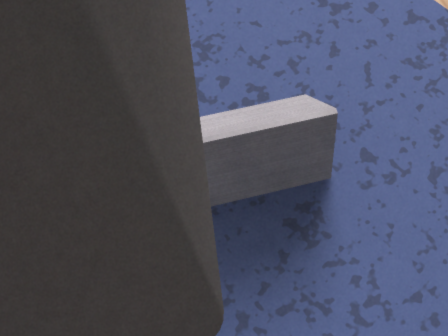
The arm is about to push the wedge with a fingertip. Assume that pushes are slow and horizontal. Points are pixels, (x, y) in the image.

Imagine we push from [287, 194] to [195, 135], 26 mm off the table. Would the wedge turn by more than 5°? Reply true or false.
true
